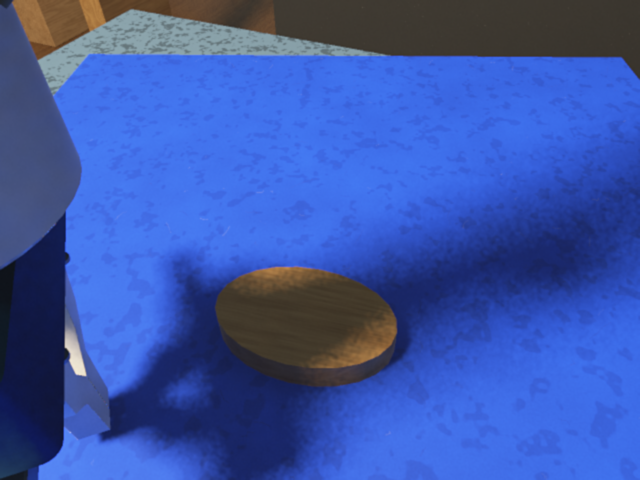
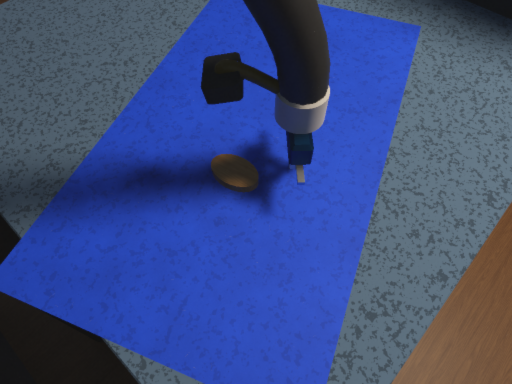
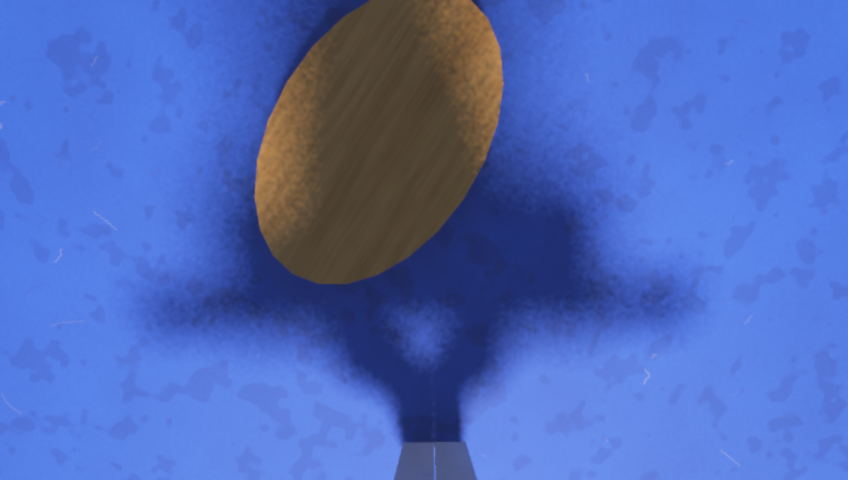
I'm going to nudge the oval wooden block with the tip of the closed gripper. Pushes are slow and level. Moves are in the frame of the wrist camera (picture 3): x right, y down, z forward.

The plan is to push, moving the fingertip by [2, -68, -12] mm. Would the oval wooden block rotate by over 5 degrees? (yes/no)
yes
